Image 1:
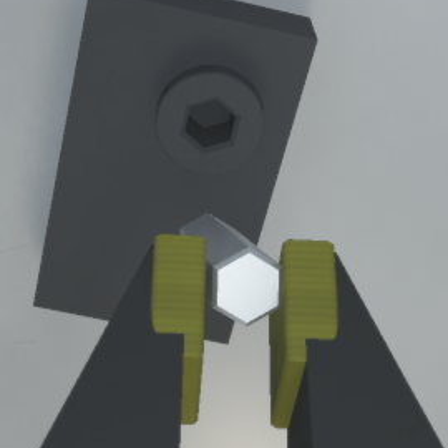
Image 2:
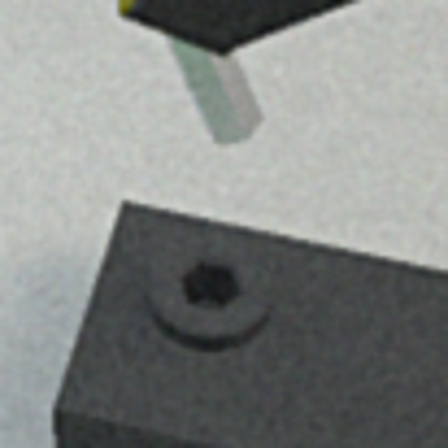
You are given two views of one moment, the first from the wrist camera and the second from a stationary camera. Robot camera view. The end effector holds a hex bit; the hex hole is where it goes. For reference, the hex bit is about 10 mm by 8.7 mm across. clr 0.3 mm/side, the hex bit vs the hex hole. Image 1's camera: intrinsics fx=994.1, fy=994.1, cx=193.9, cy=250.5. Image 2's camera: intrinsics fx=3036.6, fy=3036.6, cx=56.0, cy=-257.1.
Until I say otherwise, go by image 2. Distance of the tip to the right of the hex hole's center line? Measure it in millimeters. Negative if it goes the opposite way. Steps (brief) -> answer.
Tip at (236, 126), hex hole at (210, 283)
Gap along the axis ≈ 43.6 mm
Pushed straight in, it lands at (229, 287)
Its miss has a component of 19.2 px right
Scale that way ≈ 5.83 px/mm
Offset = 19.2 / 5.83 = 3.3 mm
Final answer: 3.3

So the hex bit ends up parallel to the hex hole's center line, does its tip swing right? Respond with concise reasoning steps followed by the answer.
Tip at (236, 126)
10 mm back along its center line: (216, 83)
If it were straight, that would be at (238, 87)
The difference has a component of 21.6 px left
At about 6.28 px/mm, that's 21.6 / 6.28 = 3.4 mm
Its rear end leans asin(3.4 / 10) = 20° that way, so its tip points right
Final answer: no

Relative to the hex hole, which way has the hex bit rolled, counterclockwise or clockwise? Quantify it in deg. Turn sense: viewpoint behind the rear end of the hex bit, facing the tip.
11 deg counterclockwise

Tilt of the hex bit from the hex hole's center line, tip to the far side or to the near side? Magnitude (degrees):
7 deg to the near side

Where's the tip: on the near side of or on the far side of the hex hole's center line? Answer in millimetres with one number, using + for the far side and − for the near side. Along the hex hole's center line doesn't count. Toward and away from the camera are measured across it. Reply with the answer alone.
-0.7
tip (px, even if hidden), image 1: (206, 243)
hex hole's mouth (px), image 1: (210, 125)
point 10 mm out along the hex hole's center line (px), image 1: (210, 144)
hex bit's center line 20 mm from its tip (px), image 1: (224, 262)
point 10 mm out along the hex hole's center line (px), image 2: (211, 247)
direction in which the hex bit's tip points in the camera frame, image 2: [0.35, 0.76, 0.54]
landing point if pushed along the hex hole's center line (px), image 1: (206, 140)

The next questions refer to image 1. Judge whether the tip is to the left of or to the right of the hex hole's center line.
left
